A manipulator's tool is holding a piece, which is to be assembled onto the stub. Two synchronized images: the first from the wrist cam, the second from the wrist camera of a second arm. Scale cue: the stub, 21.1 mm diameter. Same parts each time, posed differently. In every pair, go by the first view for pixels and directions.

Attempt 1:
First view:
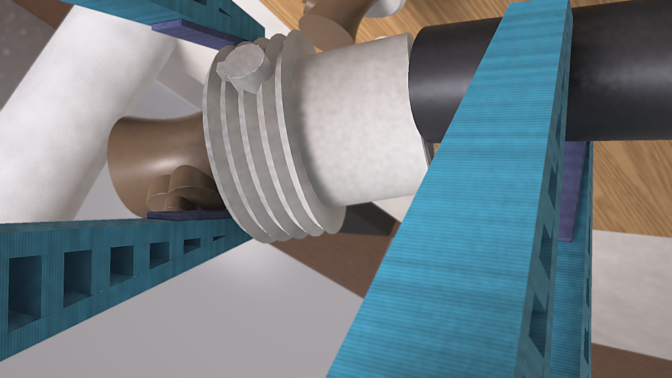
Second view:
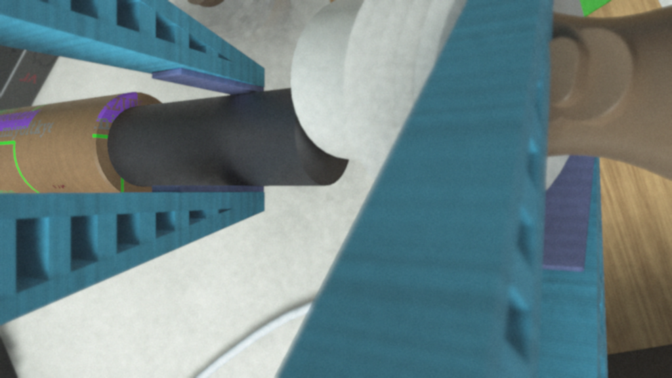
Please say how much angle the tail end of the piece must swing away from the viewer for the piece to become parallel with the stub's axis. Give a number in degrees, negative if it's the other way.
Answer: 18.7
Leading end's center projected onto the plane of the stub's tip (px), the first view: (452, 111)
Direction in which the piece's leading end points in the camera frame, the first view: [0.96, -0.16, -0.24]

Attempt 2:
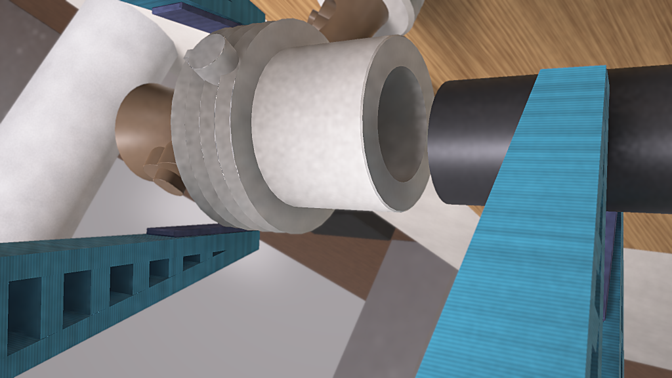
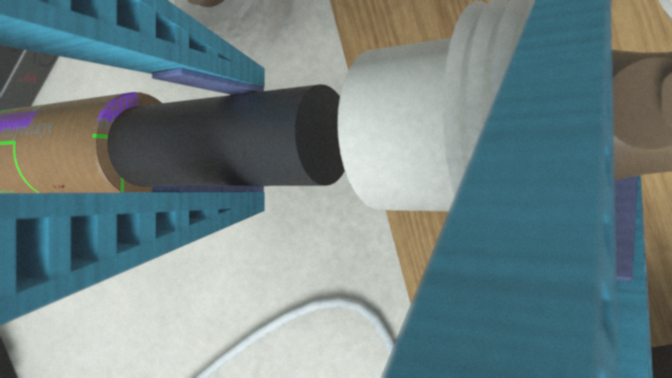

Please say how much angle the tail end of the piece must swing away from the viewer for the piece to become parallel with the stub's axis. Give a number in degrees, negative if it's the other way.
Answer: 0.0
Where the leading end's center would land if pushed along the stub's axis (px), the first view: (457, 122)
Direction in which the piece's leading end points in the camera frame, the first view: [0.86, 0.03, -0.52]
